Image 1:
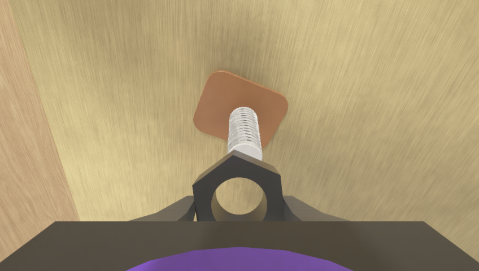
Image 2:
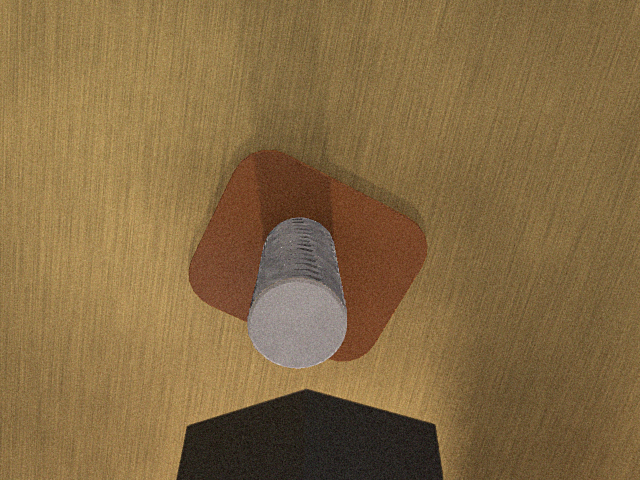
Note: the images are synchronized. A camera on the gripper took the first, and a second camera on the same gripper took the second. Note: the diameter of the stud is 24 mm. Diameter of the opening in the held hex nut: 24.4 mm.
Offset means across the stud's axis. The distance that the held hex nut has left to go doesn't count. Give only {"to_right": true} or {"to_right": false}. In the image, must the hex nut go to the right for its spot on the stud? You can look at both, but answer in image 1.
{"to_right": true}
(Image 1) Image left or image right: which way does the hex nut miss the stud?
Image left
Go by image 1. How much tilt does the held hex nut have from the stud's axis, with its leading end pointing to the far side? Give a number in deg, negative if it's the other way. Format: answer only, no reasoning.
28
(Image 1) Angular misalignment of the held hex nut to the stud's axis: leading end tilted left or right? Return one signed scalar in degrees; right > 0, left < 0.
0
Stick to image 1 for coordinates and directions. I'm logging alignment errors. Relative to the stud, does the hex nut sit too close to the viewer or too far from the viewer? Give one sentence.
It sits too close to the viewer.
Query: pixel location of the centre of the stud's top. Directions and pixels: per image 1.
x=244, y=158
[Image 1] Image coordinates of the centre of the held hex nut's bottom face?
x=239, y=191
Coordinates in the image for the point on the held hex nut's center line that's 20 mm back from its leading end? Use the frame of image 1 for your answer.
x=239, y=204
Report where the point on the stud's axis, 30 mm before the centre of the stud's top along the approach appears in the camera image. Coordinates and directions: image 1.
x=245, y=191
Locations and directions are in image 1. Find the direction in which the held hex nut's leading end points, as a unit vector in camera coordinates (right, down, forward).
[0.00, -0.06, 1.00]
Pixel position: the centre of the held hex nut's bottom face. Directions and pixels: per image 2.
x=313, y=453
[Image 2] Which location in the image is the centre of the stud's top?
x=297, y=325
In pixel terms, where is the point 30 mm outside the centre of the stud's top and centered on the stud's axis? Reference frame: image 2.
x=295, y=402
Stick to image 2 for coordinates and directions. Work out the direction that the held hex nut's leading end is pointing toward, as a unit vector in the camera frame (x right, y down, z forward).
[0.01, -0.71, 0.70]
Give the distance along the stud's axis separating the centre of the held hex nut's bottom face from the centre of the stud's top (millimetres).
36 mm
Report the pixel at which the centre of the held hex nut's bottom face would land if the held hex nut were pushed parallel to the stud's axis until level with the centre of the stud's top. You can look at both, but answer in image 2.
x=310, y=349
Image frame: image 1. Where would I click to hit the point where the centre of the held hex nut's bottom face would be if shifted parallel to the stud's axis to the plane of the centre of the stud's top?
x=239, y=151
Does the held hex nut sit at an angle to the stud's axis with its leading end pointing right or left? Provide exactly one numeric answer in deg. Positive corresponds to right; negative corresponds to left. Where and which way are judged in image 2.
2
